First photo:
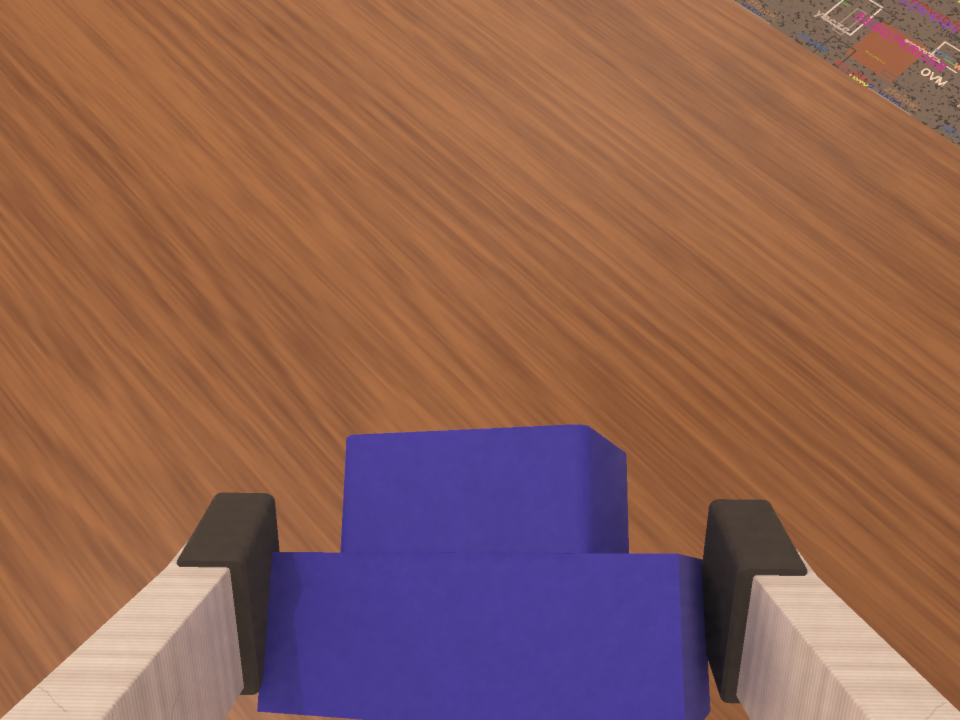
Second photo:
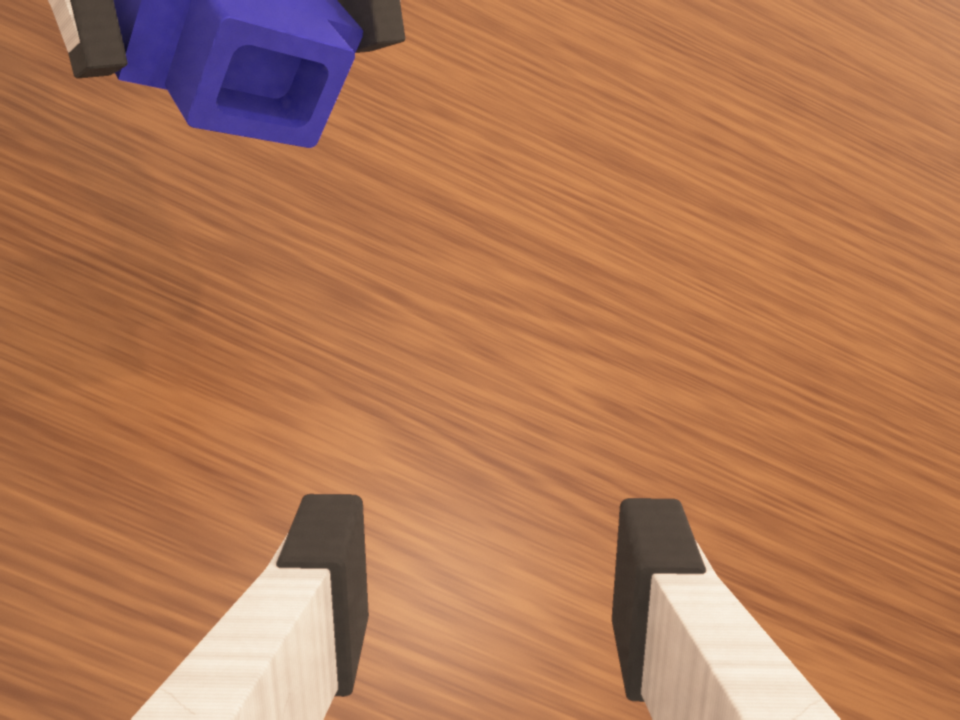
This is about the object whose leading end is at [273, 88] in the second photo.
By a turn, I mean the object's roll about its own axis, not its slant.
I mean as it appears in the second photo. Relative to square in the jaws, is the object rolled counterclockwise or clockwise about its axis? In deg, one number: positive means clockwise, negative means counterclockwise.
19
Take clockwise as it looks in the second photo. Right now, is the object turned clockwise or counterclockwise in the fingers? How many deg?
clockwise, 19°
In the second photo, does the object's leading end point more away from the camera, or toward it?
toward
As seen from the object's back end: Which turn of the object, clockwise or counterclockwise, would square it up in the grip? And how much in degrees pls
clockwise, 19°
